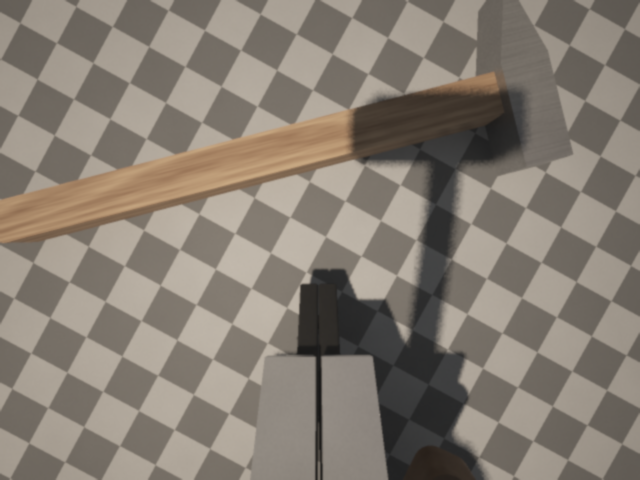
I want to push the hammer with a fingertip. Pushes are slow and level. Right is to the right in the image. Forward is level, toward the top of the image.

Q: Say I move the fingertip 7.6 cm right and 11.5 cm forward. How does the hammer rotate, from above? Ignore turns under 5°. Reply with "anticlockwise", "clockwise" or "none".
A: clockwise

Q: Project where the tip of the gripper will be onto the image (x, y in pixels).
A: (485, 39)

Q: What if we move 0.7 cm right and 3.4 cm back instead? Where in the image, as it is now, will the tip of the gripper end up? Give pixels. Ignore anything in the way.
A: (332, 367)
